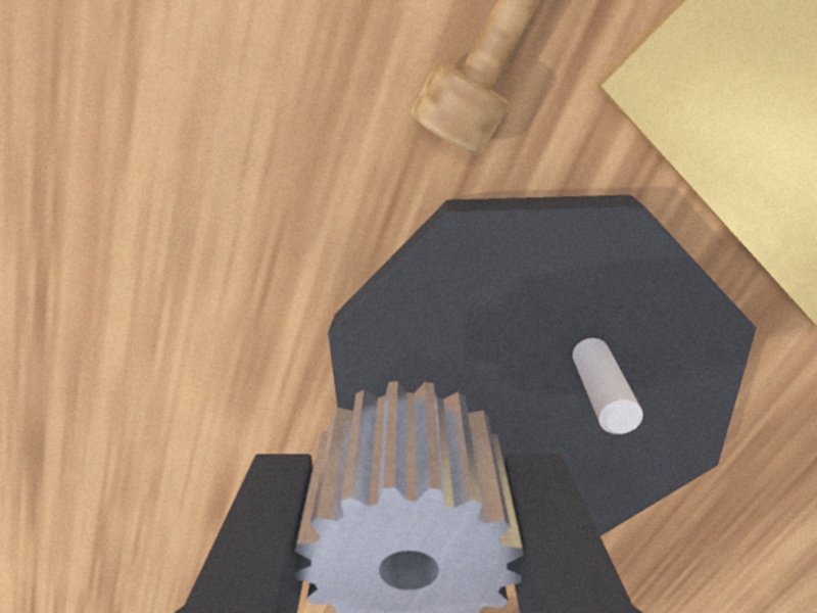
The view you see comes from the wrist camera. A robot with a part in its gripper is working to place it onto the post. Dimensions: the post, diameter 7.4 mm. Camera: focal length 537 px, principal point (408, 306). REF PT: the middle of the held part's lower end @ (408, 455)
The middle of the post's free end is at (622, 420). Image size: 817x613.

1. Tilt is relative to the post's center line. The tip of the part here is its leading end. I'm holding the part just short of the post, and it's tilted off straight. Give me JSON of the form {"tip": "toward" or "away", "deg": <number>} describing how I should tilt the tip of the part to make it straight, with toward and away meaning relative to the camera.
{"tip": "away", "deg": 2}
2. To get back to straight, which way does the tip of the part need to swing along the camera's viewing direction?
Away from the camera
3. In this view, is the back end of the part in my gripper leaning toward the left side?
No
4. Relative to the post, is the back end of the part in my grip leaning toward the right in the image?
Yes
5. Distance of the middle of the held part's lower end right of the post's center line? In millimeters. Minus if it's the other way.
-36
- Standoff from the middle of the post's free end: 8 mm
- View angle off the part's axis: 43 deg
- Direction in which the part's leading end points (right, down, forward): [0.00, -0.46, 0.89]
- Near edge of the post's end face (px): (621, 408)
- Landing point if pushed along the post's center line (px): (411, 422)
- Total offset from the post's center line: 37 mm
